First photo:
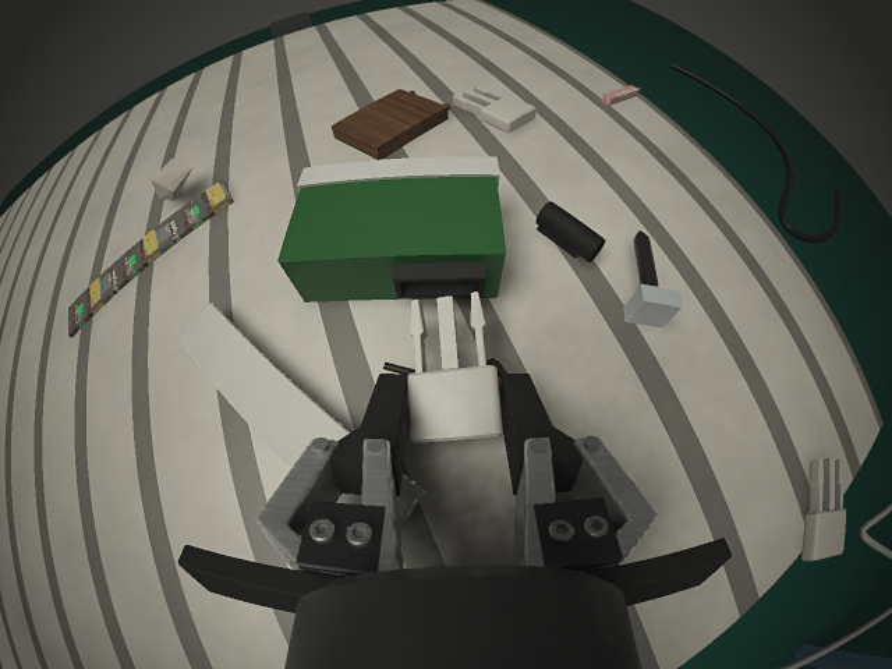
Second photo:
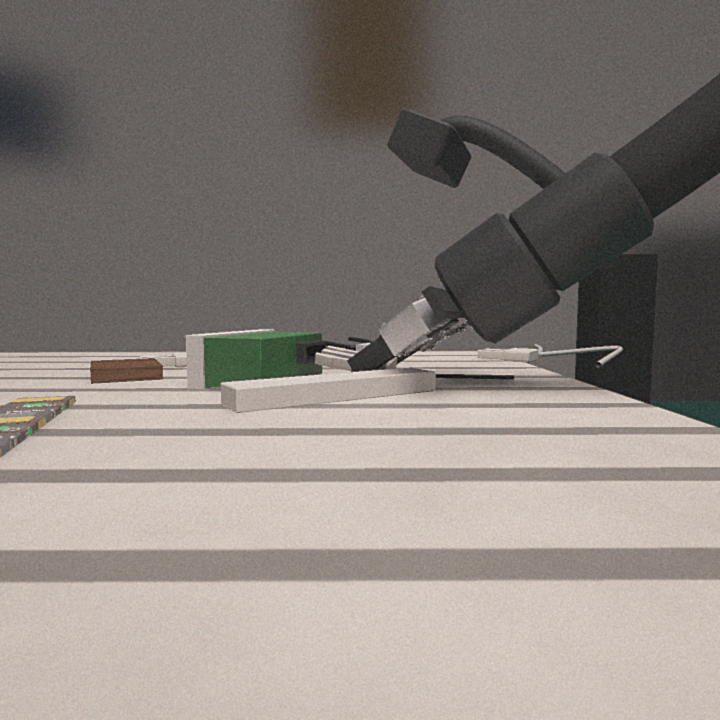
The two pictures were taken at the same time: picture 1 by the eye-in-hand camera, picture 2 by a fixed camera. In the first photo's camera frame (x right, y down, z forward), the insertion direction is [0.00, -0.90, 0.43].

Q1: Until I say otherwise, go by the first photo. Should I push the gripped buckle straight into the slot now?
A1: Not yet. Swing the gripped buckle's rear end 4° to the left and 9° nearer to the camera, pivoting on its leading end. Twist it 8° clockwise, as seen from its rear end. Move the gripped buckle 2.3 mm to the left and 2.2 mm nearer to the camera. Then slide it straight in.
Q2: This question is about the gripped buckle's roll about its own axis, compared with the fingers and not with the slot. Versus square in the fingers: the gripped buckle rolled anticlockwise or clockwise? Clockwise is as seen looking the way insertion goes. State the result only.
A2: Anticlockwise
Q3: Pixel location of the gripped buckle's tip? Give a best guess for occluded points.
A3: (445, 299)
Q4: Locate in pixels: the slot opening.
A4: (439, 288)
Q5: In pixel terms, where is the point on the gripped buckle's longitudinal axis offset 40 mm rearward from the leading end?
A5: (455, 411)
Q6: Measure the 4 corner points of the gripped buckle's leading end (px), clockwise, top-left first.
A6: (411, 300), (478, 291), (479, 299), (415, 307)
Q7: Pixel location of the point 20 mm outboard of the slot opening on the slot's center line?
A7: (439, 338)
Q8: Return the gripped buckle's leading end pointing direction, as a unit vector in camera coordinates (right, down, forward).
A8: [-0.08, -0.96, 0.28]
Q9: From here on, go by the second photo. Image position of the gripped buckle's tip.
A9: (322, 354)
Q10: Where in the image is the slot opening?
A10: (316, 351)
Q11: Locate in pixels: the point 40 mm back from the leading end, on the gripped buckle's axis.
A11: (377, 365)
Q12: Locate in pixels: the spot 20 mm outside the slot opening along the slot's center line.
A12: (342, 352)
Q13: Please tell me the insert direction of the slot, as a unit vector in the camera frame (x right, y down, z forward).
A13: [-0.93, -0.03, 0.37]
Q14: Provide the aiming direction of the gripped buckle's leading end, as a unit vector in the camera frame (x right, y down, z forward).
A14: [-0.94, -0.18, 0.28]
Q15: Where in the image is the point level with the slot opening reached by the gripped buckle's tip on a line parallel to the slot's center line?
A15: (317, 354)
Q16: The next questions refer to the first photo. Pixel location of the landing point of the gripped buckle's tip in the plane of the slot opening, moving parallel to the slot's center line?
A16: (445, 291)
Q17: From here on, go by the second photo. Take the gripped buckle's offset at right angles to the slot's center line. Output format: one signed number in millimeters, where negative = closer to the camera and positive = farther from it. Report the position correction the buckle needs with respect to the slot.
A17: -2.5
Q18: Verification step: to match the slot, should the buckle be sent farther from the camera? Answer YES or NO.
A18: NO
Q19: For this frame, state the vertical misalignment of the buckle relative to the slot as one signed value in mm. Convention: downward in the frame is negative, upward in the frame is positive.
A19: -2.0 mm
